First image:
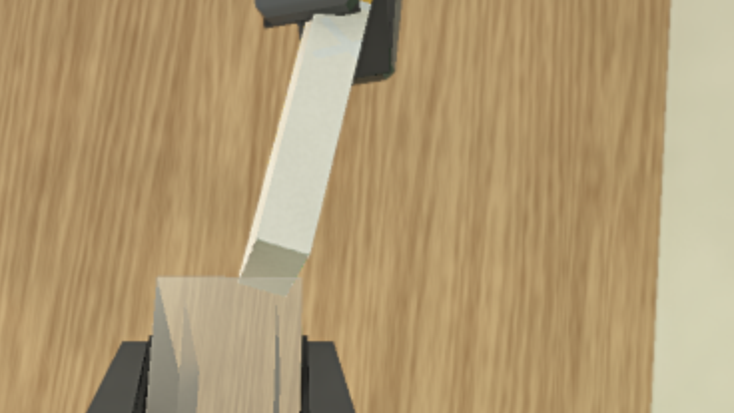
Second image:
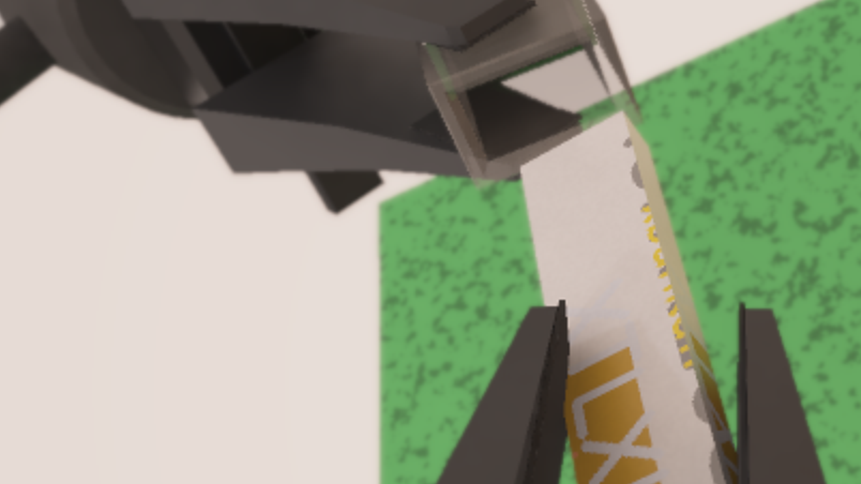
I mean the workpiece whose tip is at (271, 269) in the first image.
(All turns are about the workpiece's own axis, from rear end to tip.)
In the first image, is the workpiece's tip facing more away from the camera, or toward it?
toward
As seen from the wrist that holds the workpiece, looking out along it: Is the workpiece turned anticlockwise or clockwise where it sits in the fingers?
anticlockwise
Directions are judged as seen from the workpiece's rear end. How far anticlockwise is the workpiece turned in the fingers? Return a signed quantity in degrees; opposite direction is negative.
+26
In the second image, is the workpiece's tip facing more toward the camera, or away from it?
away
